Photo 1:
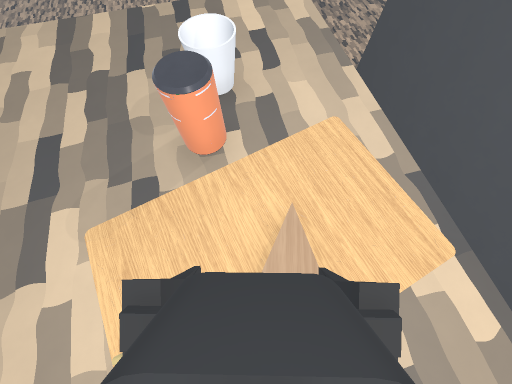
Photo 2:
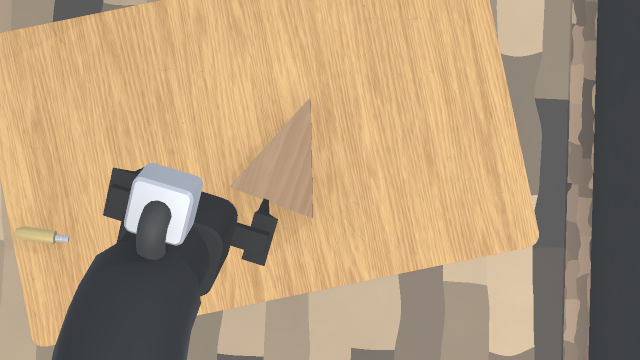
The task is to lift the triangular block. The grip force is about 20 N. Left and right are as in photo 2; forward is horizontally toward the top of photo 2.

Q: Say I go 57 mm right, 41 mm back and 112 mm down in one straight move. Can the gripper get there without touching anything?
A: Yes.
